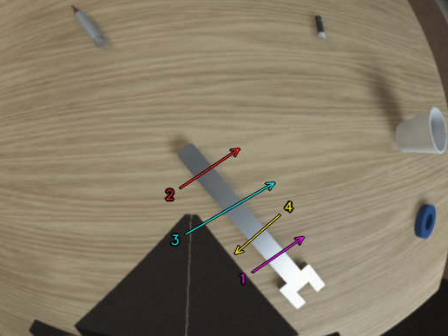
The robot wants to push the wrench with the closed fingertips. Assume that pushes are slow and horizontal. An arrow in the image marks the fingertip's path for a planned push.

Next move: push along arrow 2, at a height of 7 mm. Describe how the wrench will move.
It slides, and turns clockwise by about 20° (seen from above).
